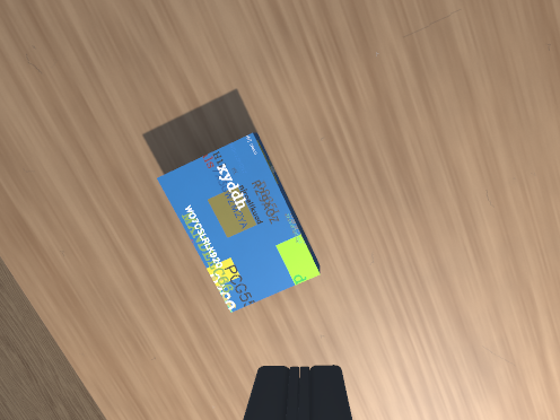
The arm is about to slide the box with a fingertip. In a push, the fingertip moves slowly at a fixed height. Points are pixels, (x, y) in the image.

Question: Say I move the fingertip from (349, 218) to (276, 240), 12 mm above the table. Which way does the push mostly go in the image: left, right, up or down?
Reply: left

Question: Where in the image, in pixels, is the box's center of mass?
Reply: (243, 224)

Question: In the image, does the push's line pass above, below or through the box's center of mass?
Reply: Below it

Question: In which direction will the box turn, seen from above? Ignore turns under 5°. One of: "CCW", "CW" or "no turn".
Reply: CW
